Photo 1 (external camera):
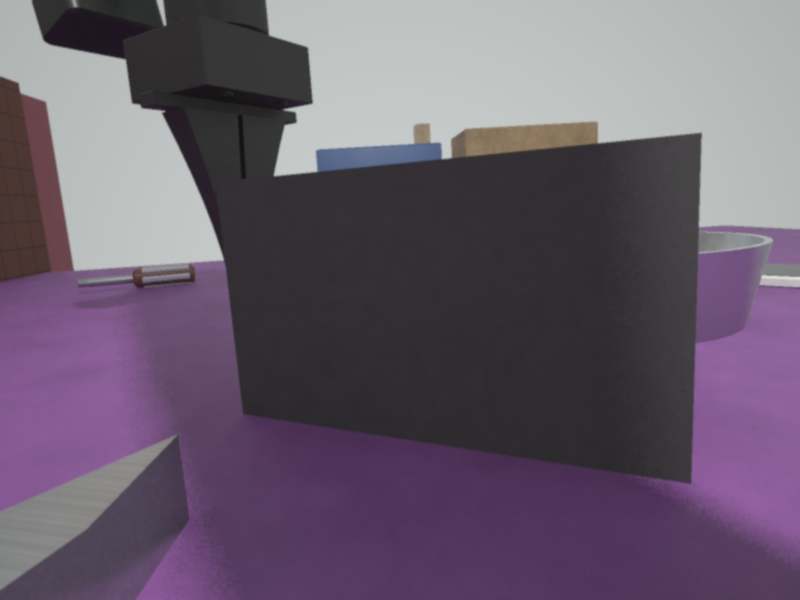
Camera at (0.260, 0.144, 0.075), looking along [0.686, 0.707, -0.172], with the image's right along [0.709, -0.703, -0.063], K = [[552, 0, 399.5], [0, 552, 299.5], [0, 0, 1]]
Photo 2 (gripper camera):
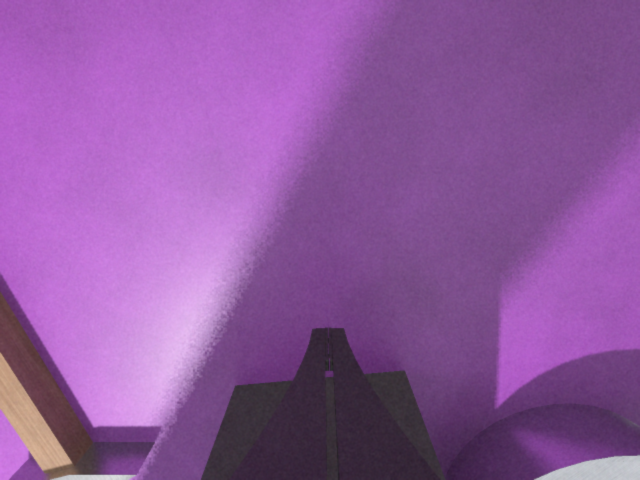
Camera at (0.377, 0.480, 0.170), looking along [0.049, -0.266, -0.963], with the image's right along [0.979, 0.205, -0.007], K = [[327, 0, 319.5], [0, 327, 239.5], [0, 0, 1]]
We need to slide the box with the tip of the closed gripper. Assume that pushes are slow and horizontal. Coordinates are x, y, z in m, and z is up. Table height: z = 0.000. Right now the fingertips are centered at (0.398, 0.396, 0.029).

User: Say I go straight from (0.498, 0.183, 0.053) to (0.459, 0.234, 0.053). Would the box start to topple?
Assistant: No
